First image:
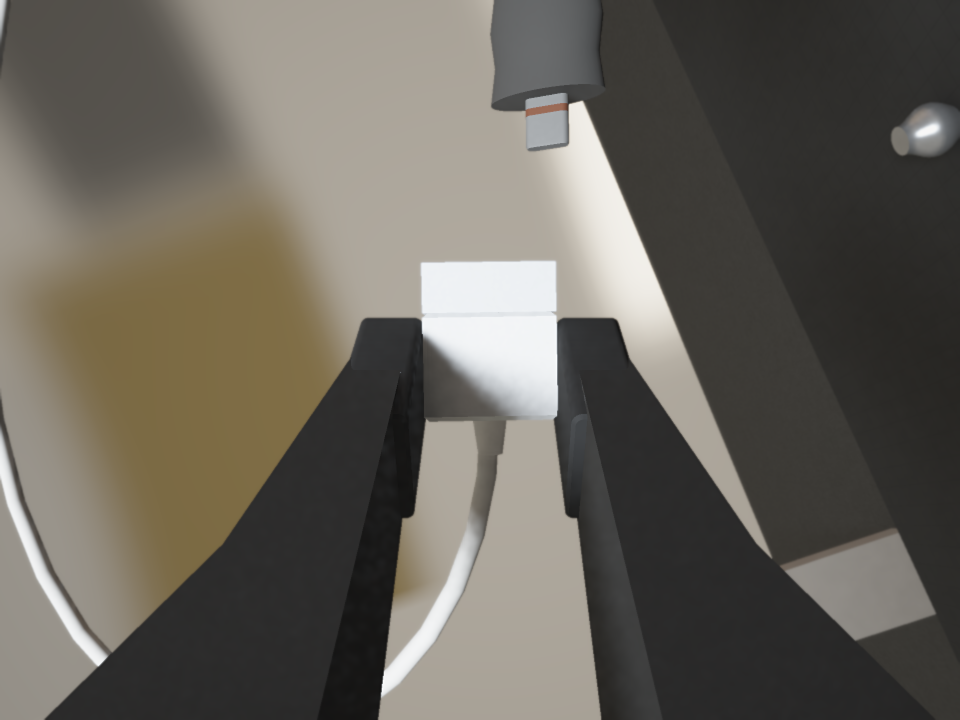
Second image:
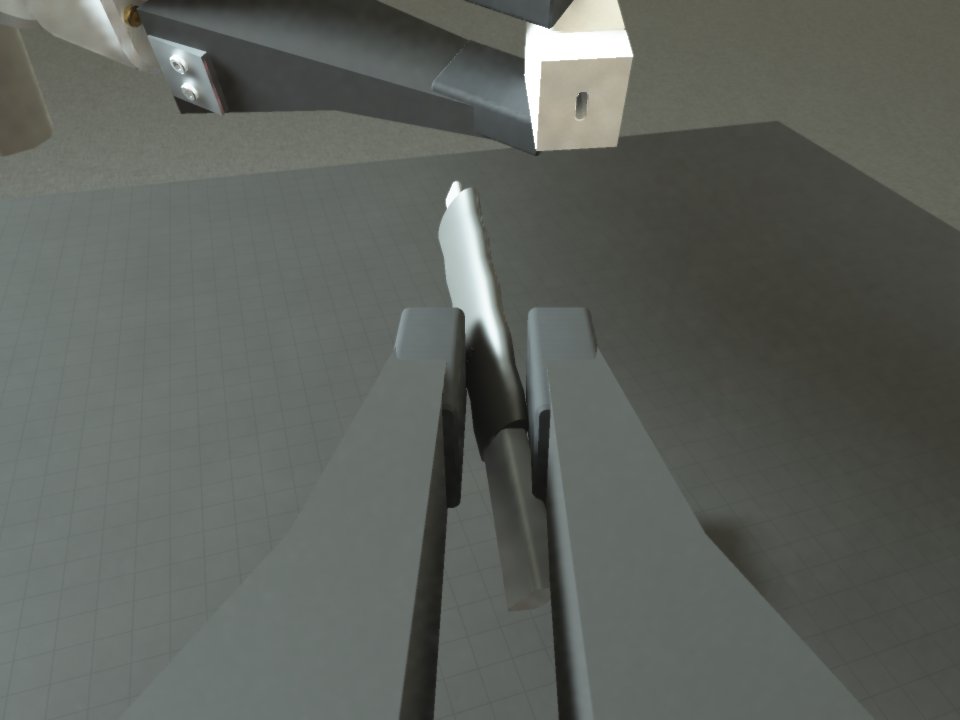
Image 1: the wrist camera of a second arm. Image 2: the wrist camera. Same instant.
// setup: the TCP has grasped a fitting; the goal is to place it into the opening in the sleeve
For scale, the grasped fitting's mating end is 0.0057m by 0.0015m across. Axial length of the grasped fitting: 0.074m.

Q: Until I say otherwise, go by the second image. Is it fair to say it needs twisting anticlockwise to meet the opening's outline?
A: Yes
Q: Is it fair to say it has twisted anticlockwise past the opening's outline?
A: No
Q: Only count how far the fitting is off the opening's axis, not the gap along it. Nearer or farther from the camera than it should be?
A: farther
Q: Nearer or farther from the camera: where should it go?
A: nearer
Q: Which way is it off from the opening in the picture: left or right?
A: Left
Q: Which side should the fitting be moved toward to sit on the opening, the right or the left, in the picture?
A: right
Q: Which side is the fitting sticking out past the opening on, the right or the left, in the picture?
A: left
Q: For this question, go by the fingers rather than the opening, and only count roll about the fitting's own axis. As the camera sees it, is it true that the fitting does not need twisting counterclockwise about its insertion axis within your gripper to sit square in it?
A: No
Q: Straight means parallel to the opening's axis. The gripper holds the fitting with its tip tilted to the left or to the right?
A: The tip is tilted to the left.
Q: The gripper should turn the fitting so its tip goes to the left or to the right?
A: So the tip goes to the right.
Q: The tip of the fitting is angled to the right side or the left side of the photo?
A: It is angled to the left side.
